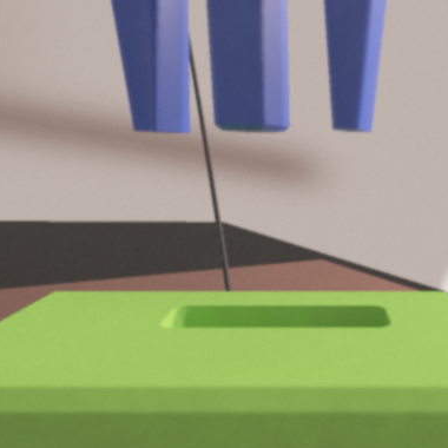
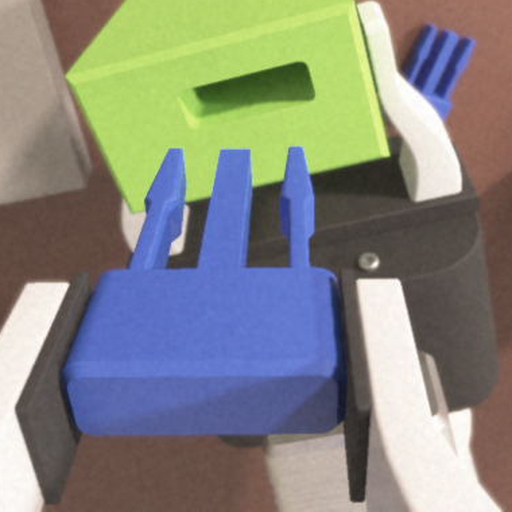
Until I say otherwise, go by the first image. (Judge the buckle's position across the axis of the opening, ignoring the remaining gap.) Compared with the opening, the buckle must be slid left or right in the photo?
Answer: Right
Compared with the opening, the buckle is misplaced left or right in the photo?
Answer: Left
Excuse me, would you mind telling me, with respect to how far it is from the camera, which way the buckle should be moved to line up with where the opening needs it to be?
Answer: Farther from the camera
